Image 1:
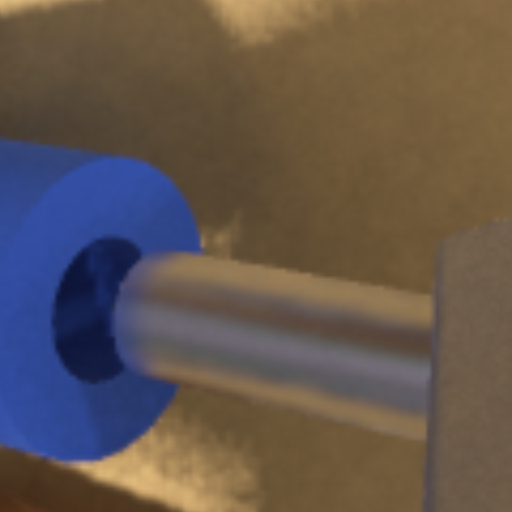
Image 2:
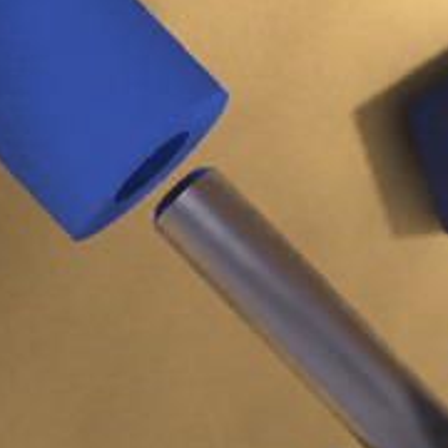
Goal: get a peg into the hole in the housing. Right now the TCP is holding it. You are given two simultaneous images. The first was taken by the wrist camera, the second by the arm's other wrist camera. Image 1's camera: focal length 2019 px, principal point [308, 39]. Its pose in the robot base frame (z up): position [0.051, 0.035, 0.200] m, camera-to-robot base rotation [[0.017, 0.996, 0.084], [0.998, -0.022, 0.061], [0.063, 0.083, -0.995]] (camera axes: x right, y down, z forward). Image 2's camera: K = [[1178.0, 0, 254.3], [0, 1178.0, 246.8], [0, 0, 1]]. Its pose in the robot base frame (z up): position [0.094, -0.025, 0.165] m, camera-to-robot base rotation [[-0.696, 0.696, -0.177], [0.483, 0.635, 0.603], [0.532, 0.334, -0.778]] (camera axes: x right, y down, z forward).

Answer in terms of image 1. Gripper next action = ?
It's lined up and straight, so guide it straight in.
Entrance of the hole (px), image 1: [104, 309]
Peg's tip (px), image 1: [144, 310]
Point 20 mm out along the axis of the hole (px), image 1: [367, 365]
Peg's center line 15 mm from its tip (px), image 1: [342, 350]
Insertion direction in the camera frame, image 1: [-0.79, -0.07, 0.61]
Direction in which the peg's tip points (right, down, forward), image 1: [-0.79, -0.07, 0.61]
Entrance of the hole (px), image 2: [151, 167]
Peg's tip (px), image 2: [177, 189]
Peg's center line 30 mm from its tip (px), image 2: [415, 436]
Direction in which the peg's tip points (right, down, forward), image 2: [-0.69, -0.72, 0.07]
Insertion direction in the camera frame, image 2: [-0.69, -0.72, 0.07]
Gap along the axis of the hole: 3 mm
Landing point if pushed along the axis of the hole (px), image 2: [154, 165]
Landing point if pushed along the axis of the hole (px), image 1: [109, 303]
